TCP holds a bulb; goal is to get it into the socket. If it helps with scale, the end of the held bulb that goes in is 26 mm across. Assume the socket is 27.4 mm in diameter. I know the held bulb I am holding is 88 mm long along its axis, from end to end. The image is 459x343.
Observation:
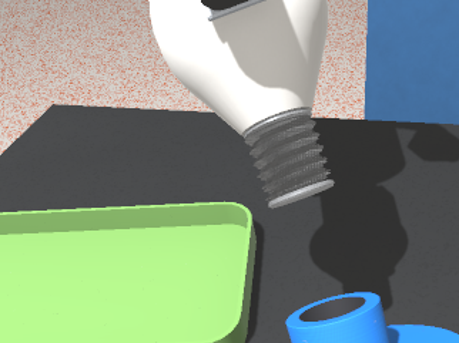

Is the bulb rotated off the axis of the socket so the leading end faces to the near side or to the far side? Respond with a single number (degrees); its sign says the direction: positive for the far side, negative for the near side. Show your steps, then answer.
Leading end at (302, 197)
50 mm back along its center line: (251, 48)
If it were straight, that would be at (260, 41)
The difference has a component of 3.5 px to the far side
At about 0.87 px/mm, that's 3.5 / 0.87 = 4.0 mm
Its tail end leans asin(4.0 / 50) = 5° that way, so its leading end points to the near side
=> -5

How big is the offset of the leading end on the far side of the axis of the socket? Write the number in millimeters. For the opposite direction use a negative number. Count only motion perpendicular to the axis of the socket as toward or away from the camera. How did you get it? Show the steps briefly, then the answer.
Leading end at (302, 197), socket at (332, 308)
Gap along the axis ≈ 43.4 mm
Pushed straight in, it lands at (332, 309)
Its miss has a component of 0.6 px to the near side
Scale that way ≈ 0.66 px/mm
Offset = 0.6 / 0.66 = 0.9 mm
=> -0.9

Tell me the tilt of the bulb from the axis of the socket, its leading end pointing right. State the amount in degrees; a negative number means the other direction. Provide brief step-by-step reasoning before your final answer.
Leading end at (302, 197)
50 mm back along its center line: (251, 48)
If it were straight, that would be at (260, 41)
The difference has a component of 10.1 px left
At about 3.04 px/mm, that's 10.1 / 3.04 = 3.3 mm
Its tail end leans asin(3.3 / 50) = 4° that way, so its leading end points right
=> +4

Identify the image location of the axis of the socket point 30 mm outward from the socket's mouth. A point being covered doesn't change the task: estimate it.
(311, 233)

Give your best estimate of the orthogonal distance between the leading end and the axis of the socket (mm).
0.9 mm
